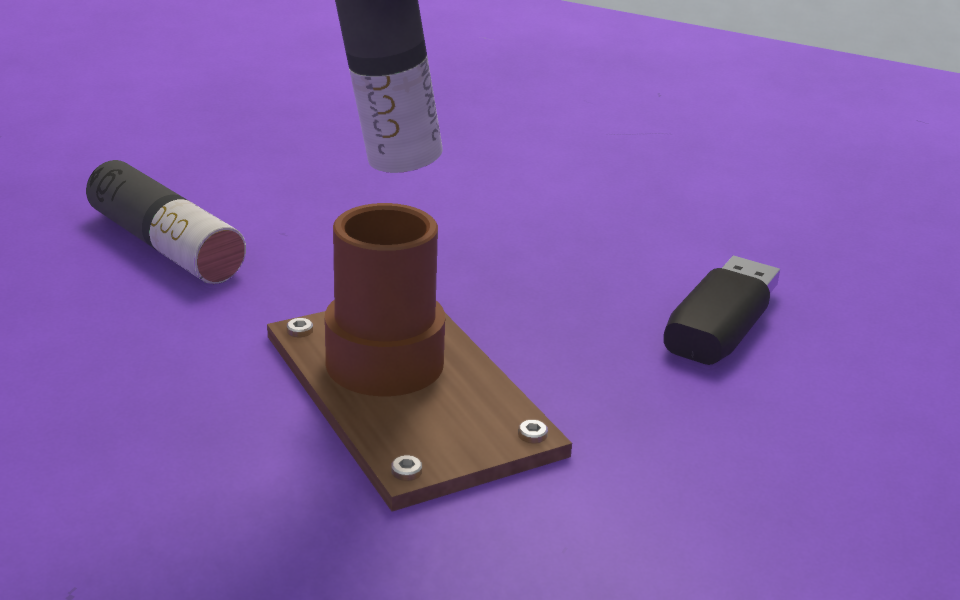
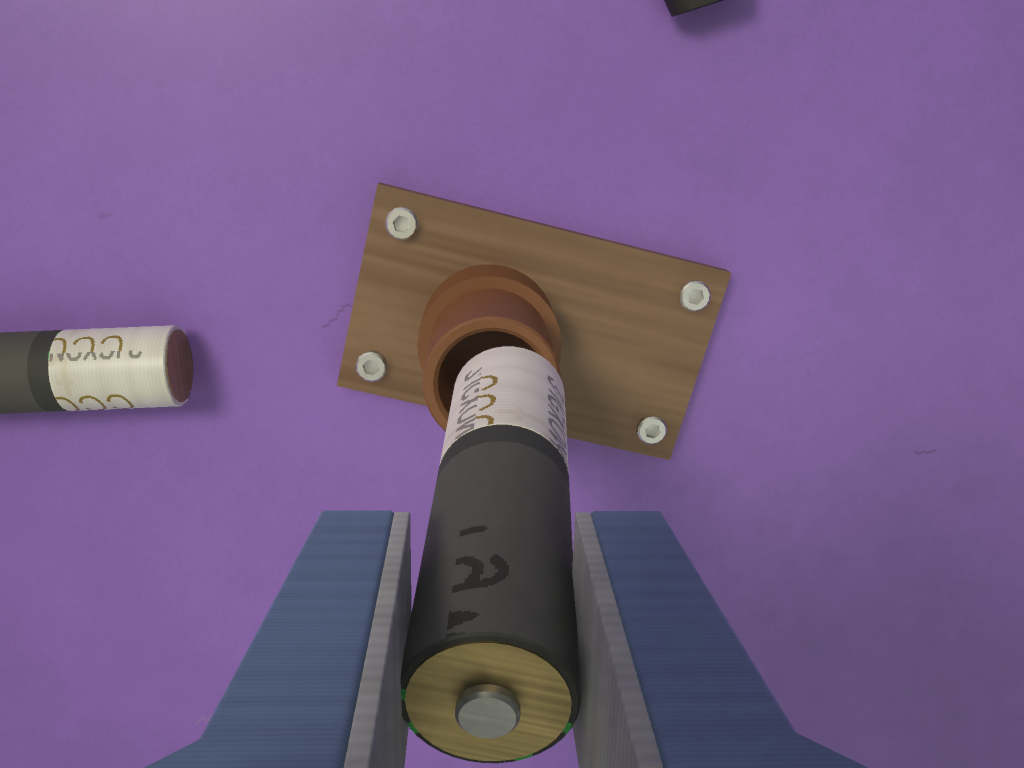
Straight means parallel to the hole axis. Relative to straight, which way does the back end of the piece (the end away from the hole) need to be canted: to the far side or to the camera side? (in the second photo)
Camera side
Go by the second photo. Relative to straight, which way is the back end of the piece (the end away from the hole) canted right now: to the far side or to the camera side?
Far side
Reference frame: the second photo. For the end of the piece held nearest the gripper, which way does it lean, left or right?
left
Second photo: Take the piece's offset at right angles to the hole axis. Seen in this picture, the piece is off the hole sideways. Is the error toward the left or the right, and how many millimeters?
Toward the right, 2.2 mm
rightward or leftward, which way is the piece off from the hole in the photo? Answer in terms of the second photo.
rightward
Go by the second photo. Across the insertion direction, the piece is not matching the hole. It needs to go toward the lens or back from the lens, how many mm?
Back from the lens, 3.0 mm.
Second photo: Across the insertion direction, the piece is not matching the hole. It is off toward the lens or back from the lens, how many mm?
Toward the lens, 3.0 mm.
